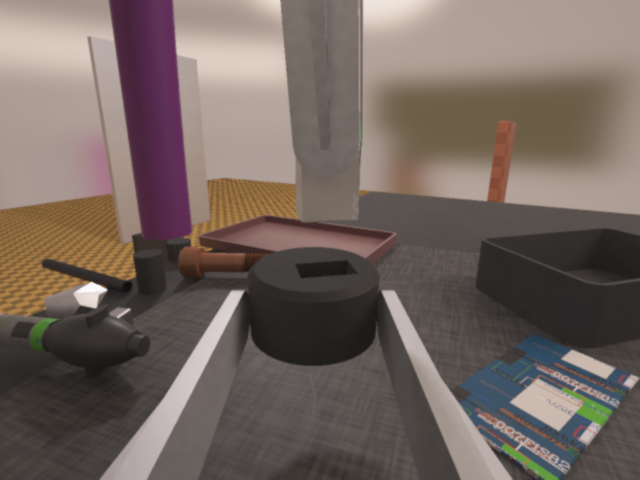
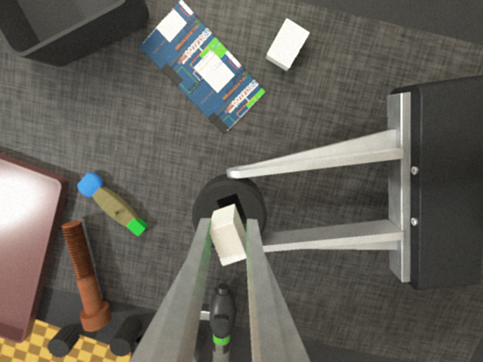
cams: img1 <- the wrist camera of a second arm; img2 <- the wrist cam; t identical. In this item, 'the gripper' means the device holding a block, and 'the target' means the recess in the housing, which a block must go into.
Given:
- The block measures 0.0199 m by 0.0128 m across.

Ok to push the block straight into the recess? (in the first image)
Yes. It's lined up and straight, so push it straight in.

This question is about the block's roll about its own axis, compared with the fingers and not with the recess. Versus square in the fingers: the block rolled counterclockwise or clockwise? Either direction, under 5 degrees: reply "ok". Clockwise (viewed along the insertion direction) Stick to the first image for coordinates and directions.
Counterclockwise
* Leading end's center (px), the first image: (326, 217)
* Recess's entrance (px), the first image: (325, 268)
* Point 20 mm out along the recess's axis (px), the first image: (326, 217)
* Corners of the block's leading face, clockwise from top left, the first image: (296, 214), (347, 211), (358, 220), (301, 223)
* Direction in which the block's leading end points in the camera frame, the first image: [-0.01, 0.95, 0.31]
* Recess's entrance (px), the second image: (232, 211)
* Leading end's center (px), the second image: (230, 222)
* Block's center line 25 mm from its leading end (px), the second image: (228, 241)
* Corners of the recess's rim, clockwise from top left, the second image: (216, 200), (236, 193), (247, 222), (227, 229)
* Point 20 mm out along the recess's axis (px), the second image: (230, 222)
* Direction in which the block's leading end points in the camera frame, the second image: [0.00, -0.21, 0.98]
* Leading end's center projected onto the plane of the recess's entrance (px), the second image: (231, 211)
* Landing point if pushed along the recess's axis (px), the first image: (325, 268)
